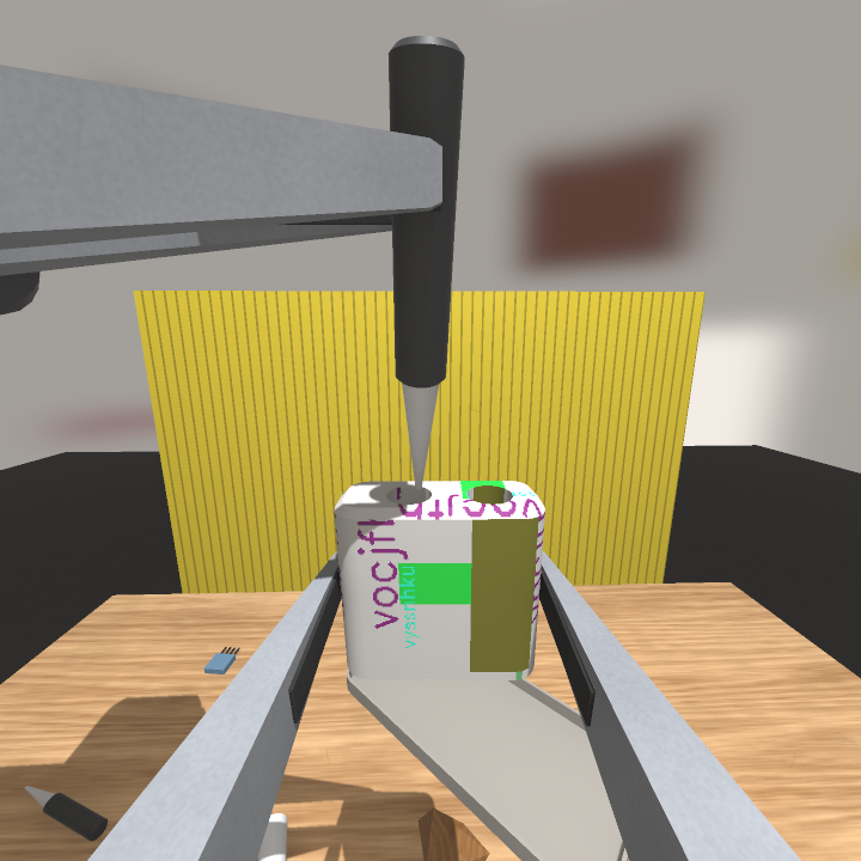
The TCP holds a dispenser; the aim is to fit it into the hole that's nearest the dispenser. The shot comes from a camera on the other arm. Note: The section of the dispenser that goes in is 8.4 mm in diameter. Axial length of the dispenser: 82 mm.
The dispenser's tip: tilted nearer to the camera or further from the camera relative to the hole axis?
Further

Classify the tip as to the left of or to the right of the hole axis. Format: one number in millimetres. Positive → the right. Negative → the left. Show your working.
Tip at (418, 487), hole at (409, 494)
Gap along the axis ≈ 2.0 mm
Pushed straight in, it lands at (418, 494)
Its miss has a component of 9.6 px to the right
Scale that way ≈ 3.79 px/mm
Offset = 9.6 / 3.79 = 2.5 mm
Answer: 2.5

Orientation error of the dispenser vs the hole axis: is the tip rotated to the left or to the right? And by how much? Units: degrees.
2 degrees left

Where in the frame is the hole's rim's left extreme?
(386, 495)

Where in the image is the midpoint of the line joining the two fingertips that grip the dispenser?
(438, 190)

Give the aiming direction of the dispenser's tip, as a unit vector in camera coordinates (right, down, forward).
[-0.03, 0.85, 0.53]

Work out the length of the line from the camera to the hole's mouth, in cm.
9.8 cm

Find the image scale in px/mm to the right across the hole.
3.8
